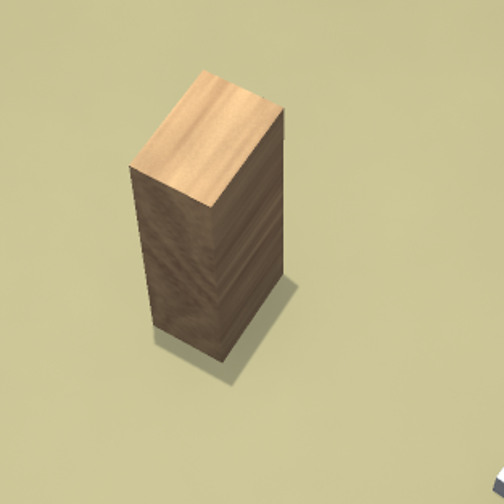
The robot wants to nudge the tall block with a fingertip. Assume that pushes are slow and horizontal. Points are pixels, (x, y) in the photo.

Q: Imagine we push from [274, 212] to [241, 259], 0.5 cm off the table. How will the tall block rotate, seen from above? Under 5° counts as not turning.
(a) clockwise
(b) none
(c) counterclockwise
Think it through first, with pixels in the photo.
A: In the photo, it goes mostly down.
The center of mass is at [213, 224]. Projected to the push's height, it's at [218, 292].
The push's line passes through the center of mass.
Pushing down, through the center of mass, slides it with almost no turn.
Answer: b
